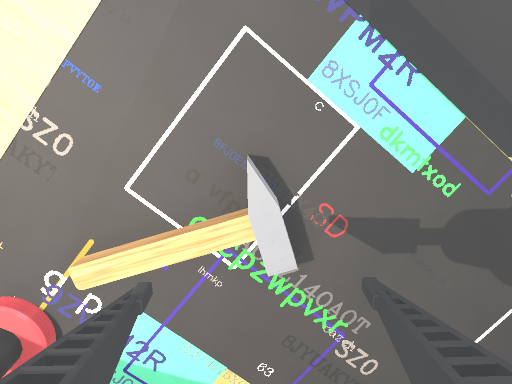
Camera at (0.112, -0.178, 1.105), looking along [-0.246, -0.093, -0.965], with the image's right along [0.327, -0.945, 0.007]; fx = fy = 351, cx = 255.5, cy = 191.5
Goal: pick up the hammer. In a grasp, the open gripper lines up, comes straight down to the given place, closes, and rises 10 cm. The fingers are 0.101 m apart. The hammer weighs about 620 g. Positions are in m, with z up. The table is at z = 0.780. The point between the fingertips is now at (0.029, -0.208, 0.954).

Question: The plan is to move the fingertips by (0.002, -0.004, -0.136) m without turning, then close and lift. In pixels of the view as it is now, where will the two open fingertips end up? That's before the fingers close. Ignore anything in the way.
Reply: (201, 203) and (319, 201)

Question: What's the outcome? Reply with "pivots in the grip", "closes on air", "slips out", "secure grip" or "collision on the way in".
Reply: closes on air

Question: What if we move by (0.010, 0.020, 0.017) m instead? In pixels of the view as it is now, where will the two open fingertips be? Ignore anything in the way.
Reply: (101, 275) and (339, 270)

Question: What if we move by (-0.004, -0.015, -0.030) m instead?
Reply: (190, 273) and (366, 270)
